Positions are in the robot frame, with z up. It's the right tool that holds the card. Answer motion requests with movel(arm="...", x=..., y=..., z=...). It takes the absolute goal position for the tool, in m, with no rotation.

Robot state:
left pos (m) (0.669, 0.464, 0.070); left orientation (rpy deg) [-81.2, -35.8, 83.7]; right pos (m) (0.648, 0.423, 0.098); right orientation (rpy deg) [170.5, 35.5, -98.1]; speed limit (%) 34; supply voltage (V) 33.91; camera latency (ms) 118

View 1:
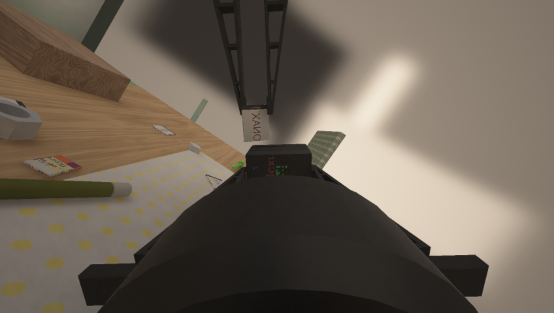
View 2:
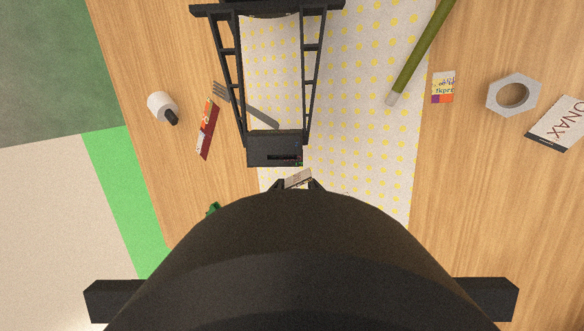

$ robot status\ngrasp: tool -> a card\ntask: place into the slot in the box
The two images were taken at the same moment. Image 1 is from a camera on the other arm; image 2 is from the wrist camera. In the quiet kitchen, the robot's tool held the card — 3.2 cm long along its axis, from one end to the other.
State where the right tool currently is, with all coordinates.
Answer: (0.648, 0.423, 0.098)
